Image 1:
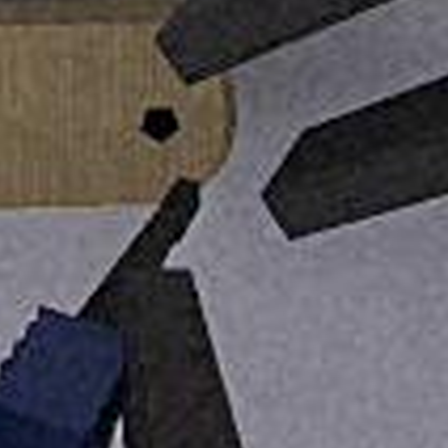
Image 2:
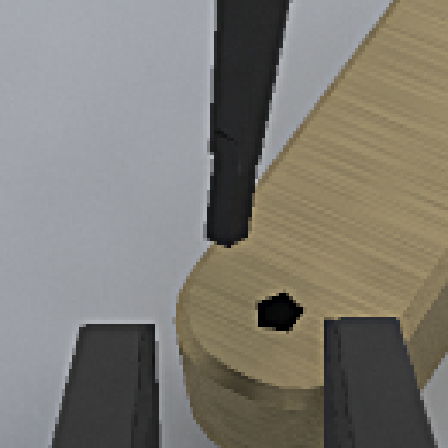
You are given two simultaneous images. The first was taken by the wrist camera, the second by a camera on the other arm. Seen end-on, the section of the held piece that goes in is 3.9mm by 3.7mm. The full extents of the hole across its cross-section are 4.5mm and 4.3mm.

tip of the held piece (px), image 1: [186, 192]
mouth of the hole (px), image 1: [160, 123]
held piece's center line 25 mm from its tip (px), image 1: [130, 284]
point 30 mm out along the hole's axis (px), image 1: [179, 230]
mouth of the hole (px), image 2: [279, 312]
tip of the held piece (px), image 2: [225, 233]
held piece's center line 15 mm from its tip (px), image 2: [241, 92]
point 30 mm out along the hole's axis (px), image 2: [257, 95]
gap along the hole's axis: 12.0 mm
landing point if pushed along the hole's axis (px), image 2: [235, 313]
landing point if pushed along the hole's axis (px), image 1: [178, 151]
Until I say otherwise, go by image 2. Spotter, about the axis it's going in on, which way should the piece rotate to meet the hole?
Counterclockwise
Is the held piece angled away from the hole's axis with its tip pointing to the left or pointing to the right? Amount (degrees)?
left, 11°
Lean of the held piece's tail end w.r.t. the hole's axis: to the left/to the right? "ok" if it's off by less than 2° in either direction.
right
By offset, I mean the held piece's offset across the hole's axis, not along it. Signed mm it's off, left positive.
3.9 mm
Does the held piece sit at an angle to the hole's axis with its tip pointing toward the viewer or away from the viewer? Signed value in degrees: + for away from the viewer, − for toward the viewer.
-13
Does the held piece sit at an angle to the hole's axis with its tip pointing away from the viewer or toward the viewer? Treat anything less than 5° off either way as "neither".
toward
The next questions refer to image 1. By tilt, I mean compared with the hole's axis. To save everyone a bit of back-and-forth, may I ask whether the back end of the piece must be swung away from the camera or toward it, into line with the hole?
Away
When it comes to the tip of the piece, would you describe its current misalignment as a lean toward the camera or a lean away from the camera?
Away
